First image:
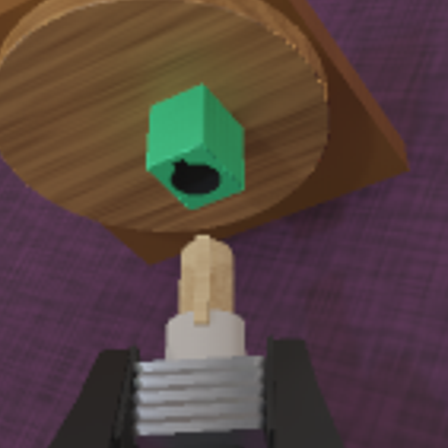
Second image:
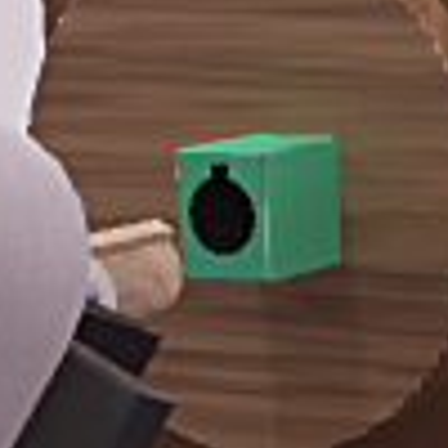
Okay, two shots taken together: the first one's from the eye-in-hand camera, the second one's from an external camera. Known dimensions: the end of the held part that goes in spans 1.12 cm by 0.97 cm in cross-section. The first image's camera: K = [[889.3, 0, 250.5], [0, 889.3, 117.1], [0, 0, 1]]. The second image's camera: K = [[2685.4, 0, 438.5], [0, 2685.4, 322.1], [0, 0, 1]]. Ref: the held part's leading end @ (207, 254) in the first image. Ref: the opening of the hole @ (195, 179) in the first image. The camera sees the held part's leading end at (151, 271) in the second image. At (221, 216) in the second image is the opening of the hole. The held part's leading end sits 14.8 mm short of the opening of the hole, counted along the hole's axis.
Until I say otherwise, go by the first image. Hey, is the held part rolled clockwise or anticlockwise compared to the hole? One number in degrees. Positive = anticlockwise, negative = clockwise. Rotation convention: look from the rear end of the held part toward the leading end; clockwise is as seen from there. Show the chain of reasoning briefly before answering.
Across its leading end, its midline runs from (183, 255) to (231, 252)
Matched to the hole, that would run from (186, 261) to (227, 246)
So it's rolled about 25° clockwise
Answer: -25
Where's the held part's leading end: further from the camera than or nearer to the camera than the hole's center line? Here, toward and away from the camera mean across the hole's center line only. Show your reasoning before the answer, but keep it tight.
The first image: leading end at (207, 254), hole at (195, 179)
The second image: leading end at (151, 271), hole at (221, 216)
Let g be the gap along the axis, d the offset away from the first image's camera, and s the offset to the right in the first image
s ≈ 2.5 mm
In the first image it looks 13.9 mm out along the axis: 0.77 g + 0.64 d - 0.01 s = 13.9
In the second image it looks 4.5 mm across the axis (down is positive): 0.7 d + 0.71 s = 4.5
Solving: g = 14.8 mm, d = 3.9 mm
Answer: Further
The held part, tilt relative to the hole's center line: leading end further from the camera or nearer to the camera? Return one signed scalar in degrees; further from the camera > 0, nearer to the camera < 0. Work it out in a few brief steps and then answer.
If it were straight, the held part would be seen about 55° from end-on
It's seen about 55° from end-on
Its rear end leans 55 - 55 = 0°
Answer: 0
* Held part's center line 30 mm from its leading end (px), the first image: (204, 405)
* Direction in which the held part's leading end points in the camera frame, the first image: [-0.02, -0.72, 0.69]
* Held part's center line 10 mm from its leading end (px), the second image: (99, 284)
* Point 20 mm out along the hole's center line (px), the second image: (122, 238)
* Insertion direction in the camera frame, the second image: [0.51, -0.16, 0.84]
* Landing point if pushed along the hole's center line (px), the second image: (223, 253)
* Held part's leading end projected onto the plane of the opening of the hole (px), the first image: (208, 192)
